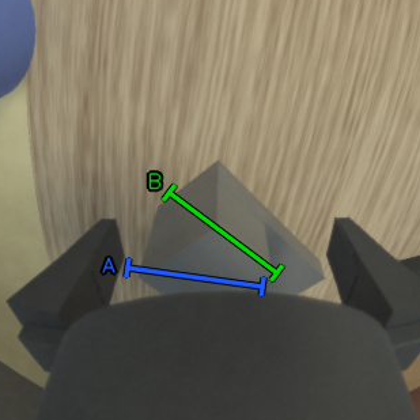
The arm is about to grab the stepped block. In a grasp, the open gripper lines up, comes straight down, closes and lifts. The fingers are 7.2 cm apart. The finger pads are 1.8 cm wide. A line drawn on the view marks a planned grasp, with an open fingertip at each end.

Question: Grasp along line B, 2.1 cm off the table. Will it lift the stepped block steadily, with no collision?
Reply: Yes
